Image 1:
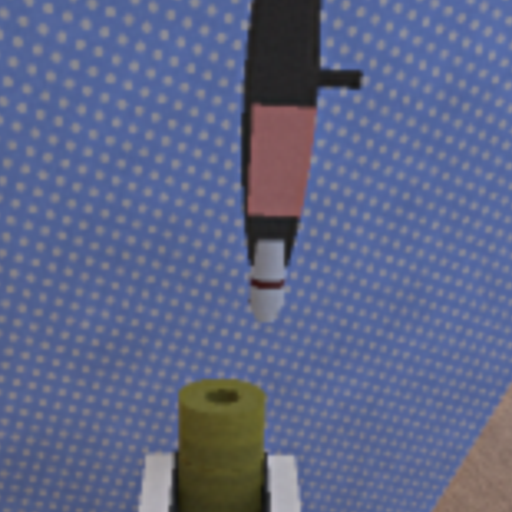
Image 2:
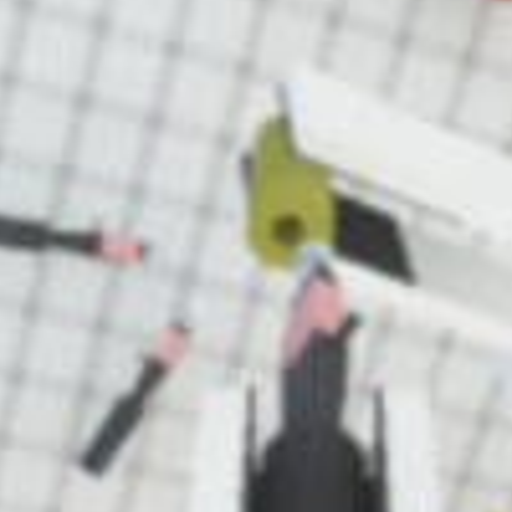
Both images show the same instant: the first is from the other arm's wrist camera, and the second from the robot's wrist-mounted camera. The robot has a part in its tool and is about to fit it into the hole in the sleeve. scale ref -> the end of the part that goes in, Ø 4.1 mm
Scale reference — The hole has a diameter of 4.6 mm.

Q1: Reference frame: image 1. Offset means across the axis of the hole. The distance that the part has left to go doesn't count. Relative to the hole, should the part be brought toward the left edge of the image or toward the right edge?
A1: It should be brought toward the left edge.
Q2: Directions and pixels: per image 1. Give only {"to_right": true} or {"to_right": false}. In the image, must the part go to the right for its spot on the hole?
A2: {"to_right": false}
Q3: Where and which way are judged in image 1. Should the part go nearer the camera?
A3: No
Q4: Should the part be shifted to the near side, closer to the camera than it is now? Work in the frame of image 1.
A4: No
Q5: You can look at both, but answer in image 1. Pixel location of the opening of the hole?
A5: (222, 395)
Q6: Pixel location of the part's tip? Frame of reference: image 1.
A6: (264, 320)
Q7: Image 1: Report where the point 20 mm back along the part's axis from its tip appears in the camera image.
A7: (276, 137)
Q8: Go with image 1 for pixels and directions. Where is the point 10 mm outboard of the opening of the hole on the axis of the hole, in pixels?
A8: (224, 317)
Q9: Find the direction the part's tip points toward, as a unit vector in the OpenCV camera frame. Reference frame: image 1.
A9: [-0.04, 0.88, 0.48]
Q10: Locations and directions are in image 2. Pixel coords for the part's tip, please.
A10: (314, 249)
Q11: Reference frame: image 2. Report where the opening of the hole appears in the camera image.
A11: (288, 232)
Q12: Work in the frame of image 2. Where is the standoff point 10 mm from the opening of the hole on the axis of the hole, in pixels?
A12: (286, 274)
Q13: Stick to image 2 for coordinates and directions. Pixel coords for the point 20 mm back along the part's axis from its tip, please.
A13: (314, 343)
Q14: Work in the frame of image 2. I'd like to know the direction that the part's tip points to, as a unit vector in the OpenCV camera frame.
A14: [0.01, -0.59, 0.81]
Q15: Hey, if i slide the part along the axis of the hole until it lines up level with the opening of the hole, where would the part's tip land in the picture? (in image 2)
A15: (315, 207)
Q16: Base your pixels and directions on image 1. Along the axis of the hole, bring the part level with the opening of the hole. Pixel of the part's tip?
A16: (260, 400)
